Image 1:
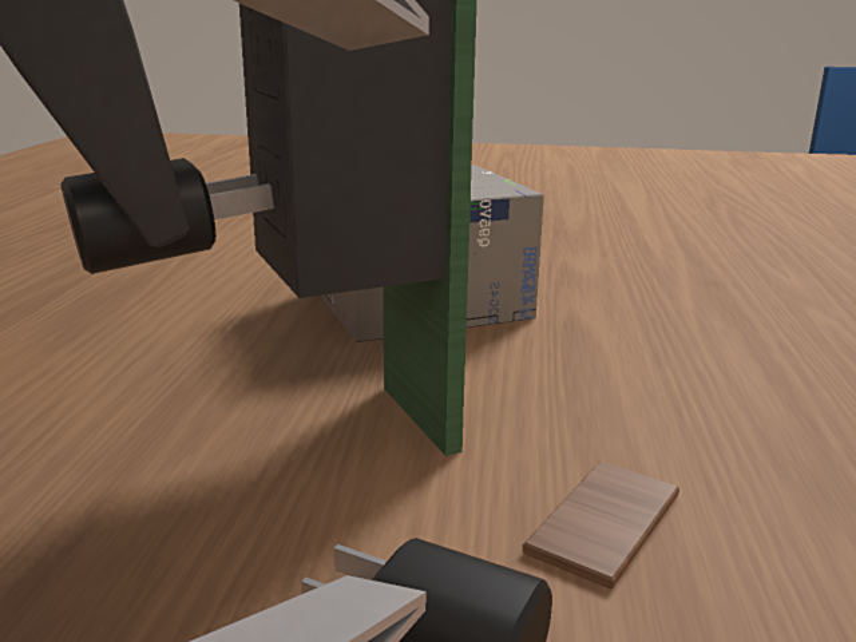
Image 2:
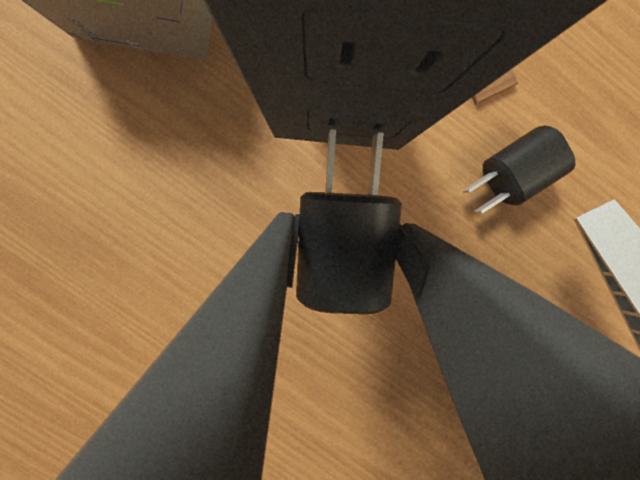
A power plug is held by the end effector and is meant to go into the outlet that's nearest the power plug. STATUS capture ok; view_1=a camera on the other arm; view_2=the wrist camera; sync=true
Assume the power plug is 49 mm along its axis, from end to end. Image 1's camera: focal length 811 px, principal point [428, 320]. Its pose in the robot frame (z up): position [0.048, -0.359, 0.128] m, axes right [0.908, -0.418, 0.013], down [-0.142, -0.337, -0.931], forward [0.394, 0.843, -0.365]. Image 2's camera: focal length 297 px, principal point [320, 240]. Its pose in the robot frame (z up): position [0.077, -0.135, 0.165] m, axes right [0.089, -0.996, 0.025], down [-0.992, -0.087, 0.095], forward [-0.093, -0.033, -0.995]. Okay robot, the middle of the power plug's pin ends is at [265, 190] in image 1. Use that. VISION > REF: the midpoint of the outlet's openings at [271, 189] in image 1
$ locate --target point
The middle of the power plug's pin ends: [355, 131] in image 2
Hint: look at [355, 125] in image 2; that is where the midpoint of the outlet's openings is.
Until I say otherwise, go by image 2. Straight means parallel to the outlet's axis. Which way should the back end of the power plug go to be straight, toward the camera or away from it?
Toward the camera, by 6°.
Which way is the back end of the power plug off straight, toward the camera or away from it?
Away from the camera, by 6°.
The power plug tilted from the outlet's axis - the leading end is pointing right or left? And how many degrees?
1 degree left
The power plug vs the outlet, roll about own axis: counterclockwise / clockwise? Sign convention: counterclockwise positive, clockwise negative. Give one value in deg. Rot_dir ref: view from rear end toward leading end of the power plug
-1
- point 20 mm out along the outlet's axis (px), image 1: [196, 196]
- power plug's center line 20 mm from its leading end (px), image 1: [191, 204]
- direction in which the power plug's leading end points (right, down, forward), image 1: [0.89, -0.24, 0.39]
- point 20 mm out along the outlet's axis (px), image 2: [348, 198]
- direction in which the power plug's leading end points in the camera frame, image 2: [0.06, -0.98, -0.19]
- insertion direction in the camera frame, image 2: [0.09, -0.99, -0.09]
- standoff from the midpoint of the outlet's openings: 1.7 mm
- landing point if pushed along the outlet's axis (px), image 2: [355, 125]
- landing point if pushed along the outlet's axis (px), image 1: [271, 190]
